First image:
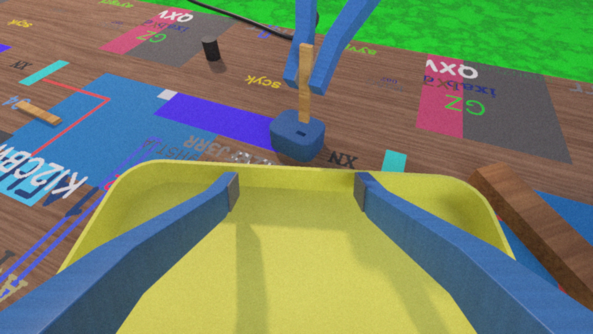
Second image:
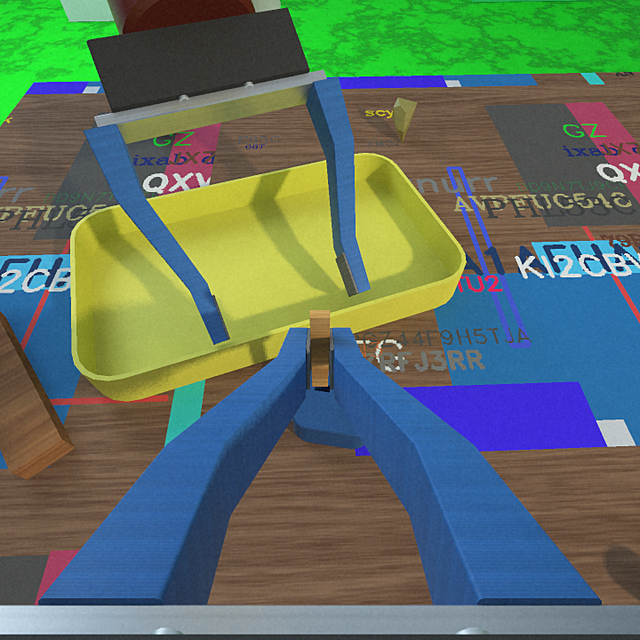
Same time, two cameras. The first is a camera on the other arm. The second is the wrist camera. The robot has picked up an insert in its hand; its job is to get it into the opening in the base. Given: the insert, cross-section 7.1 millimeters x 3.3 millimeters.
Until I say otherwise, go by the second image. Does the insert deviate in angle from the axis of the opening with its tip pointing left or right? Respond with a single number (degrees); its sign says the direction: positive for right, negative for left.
0.0

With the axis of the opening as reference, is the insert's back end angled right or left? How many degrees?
0.0°

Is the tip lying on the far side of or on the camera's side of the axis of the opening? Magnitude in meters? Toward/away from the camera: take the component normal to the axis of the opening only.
0.0027 m to the camera's side

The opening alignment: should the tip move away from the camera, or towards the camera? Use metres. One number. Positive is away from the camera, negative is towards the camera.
0.0027

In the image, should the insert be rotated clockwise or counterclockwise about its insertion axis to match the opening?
clockwise

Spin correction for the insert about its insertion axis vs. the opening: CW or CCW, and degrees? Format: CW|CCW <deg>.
CW 9.1

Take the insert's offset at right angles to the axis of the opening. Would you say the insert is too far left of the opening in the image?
Yes

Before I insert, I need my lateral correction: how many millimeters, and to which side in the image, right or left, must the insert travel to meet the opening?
1.1 mm, right

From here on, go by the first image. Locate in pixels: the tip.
(304, 120)

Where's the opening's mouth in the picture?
(300, 133)

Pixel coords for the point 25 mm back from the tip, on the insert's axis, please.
(305, 90)

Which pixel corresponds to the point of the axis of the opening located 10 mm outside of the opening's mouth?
(301, 123)

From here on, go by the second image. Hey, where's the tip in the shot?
(319, 383)

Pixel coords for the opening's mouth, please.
(322, 387)

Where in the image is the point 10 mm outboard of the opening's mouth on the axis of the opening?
(322, 378)

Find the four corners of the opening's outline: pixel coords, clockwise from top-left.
(315, 383), (330, 385), (329, 392), (314, 390)

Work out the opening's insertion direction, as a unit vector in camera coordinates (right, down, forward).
[0.00, 0.58, 0.82]

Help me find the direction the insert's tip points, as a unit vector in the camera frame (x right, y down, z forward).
[0.00, 0.58, 0.82]

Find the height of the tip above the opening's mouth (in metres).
0.0103

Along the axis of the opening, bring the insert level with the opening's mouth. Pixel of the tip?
(319, 393)

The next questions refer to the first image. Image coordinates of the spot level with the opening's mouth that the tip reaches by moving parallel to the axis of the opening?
(303, 131)
